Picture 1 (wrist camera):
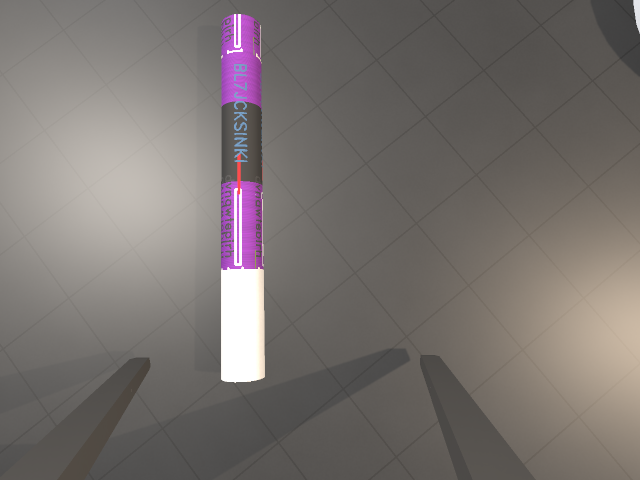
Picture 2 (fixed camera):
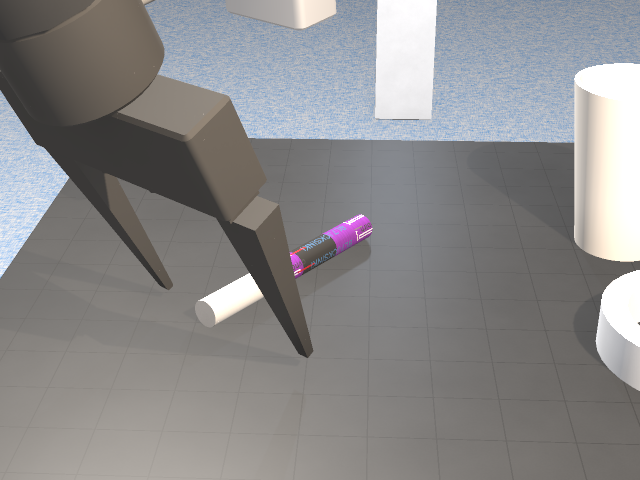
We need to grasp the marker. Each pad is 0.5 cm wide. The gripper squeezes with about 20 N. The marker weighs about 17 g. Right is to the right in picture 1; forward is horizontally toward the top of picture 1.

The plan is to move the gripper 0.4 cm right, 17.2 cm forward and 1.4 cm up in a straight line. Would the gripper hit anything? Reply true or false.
false
